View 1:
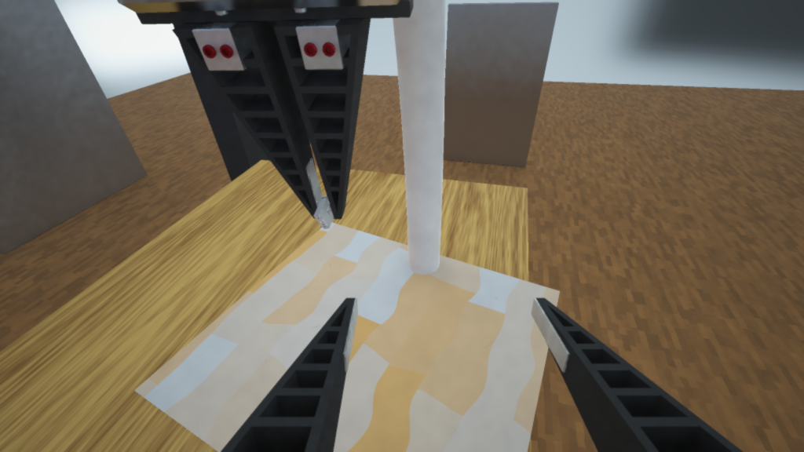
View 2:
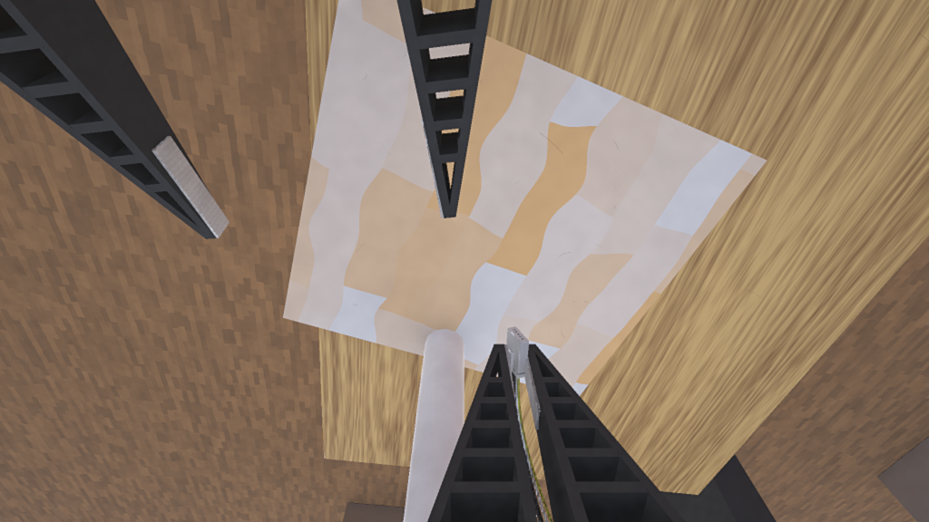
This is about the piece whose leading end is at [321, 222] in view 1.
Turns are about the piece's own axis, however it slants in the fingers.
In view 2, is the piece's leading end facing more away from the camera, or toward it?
toward

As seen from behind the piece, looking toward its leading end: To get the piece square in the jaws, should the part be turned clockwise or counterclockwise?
counterclockwise
